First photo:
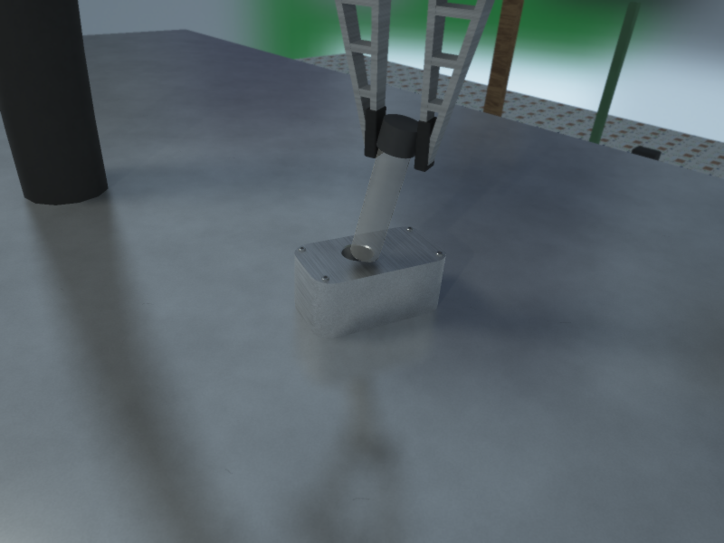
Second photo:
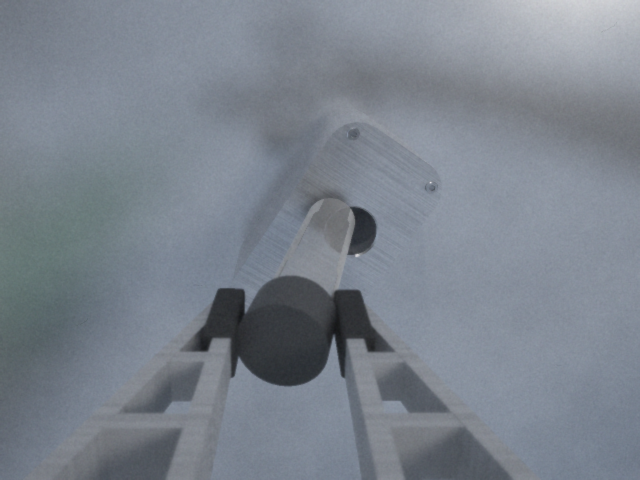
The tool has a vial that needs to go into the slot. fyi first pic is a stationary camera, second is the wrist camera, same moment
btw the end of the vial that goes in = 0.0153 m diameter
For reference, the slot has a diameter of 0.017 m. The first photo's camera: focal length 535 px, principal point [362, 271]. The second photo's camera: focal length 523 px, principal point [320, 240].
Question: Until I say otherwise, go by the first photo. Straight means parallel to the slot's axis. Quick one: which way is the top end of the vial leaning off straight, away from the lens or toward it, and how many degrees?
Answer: Toward the lens, 5°

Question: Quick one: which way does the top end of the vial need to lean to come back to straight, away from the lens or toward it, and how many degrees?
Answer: Away from the lens, 5°

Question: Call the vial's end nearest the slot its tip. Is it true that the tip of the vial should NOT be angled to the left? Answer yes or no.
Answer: yes

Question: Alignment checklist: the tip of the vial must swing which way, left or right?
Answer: right

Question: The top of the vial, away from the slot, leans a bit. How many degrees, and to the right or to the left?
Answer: 10° to the right

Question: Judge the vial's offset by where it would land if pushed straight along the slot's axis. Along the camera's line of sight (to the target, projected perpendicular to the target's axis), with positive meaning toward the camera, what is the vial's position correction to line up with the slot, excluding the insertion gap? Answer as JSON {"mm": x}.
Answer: {"mm": -8.1}

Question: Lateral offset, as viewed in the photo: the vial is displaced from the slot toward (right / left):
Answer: Right

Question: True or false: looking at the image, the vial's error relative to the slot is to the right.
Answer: True

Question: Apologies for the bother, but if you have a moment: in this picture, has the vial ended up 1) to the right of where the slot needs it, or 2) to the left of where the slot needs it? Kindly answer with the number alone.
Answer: 1
